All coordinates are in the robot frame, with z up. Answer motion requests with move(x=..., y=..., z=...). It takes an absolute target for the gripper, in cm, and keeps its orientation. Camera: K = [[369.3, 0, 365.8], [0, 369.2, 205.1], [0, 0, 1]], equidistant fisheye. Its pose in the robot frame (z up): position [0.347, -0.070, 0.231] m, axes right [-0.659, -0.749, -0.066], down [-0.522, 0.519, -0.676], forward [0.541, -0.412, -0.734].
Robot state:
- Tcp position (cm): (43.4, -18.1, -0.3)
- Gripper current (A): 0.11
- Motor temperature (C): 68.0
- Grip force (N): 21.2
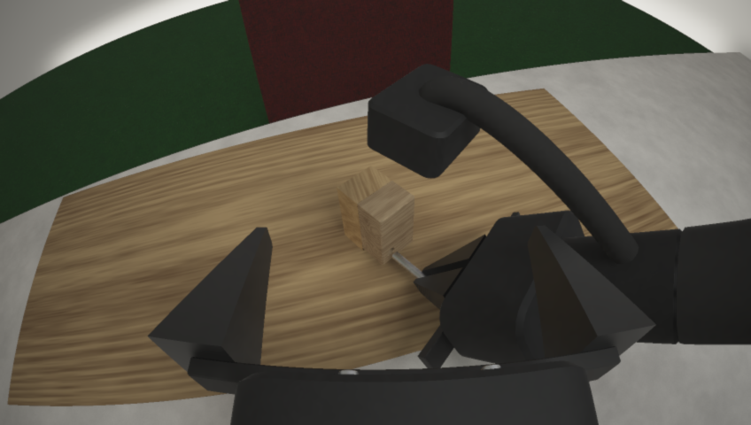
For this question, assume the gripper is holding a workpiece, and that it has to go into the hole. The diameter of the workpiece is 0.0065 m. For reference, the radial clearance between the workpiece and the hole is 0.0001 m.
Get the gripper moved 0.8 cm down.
move(x=43.4, y=-18.1, z=-1.1)
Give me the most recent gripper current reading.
0.11 A
